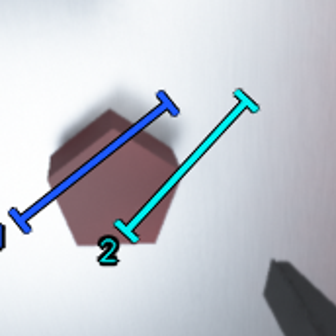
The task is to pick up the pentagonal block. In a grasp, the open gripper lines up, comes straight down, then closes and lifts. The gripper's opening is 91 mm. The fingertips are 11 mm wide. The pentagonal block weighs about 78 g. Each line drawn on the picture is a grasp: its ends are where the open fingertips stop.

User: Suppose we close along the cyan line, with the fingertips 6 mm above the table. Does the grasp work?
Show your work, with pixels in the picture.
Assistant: Open fingertips: (126, 231) and (246, 100)
Way in: clear.
The fingers overlap it by 26 mm from their tips.
They only catch its edge, so the first finger pushes it aside.
Answer: No
